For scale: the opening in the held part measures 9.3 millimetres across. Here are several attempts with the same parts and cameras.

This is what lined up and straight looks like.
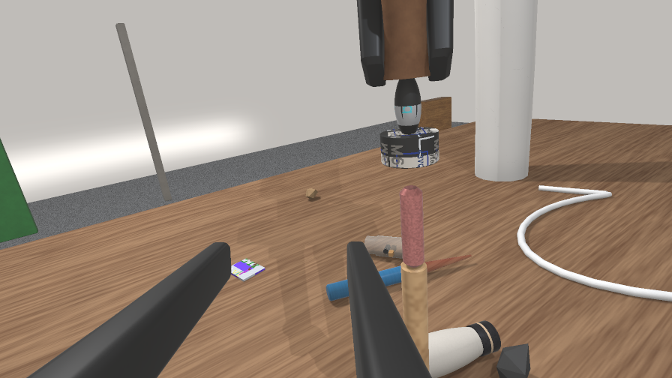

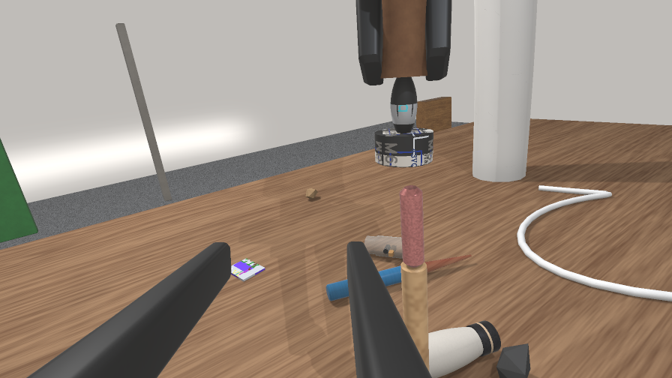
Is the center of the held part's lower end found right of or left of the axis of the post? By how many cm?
left, 0.22 cm

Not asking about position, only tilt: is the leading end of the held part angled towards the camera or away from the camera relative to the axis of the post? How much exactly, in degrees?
towards, 2°

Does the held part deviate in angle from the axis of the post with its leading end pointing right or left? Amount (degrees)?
left, 3°

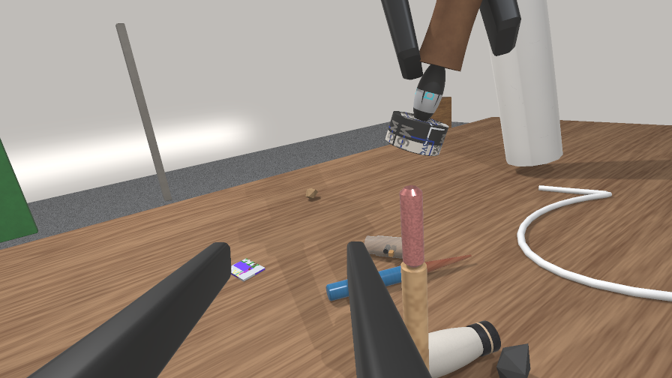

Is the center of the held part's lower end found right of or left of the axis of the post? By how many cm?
right, 0.09 cm

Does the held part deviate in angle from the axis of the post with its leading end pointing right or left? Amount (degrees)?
left, 19°
